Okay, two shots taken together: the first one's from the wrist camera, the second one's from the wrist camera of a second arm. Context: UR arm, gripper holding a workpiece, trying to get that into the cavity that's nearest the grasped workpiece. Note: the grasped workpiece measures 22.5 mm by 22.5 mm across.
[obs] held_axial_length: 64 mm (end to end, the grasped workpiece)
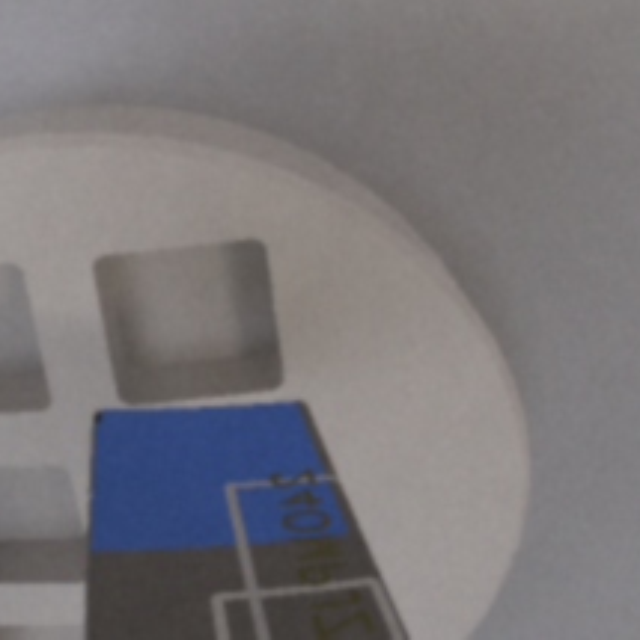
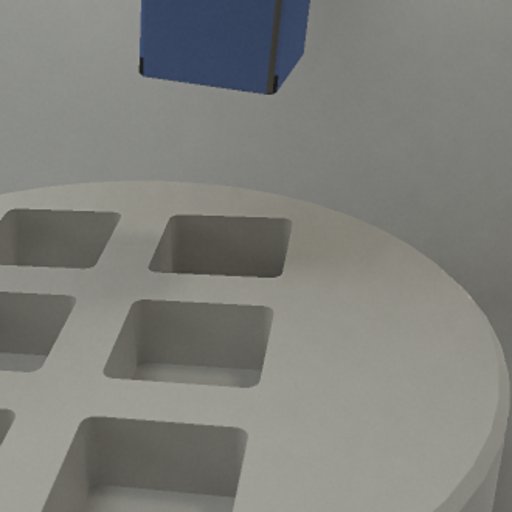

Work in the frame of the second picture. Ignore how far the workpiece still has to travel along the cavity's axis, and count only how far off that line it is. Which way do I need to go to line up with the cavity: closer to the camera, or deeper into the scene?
Deeper into the scene.
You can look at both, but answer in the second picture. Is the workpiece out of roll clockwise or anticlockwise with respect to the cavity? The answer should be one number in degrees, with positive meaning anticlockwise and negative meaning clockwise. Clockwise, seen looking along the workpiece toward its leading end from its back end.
-7
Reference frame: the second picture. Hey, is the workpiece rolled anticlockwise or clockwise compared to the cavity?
clockwise
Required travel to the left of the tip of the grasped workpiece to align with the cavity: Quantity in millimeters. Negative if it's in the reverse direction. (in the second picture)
1
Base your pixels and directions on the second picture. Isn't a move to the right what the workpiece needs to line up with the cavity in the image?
No
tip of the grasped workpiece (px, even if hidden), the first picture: (203, 491)
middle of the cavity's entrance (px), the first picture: (190, 326)
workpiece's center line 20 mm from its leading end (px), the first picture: (224, 606)
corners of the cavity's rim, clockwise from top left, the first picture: (90, 256), (265, 236), (286, 388), (119, 406)
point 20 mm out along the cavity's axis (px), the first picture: (186, 391)
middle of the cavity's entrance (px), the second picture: (222, 244)
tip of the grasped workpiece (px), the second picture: (223, 65)
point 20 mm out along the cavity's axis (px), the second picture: (220, 143)
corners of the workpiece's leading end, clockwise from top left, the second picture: (140, 76), (180, 38), (301, 54), (273, 95)
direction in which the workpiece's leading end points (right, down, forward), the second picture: [-0.03, 0.82, 0.57]
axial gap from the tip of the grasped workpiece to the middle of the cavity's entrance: 35 mm
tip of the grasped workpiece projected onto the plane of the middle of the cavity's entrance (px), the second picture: (226, 256)
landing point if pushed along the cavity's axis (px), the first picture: (205, 354)
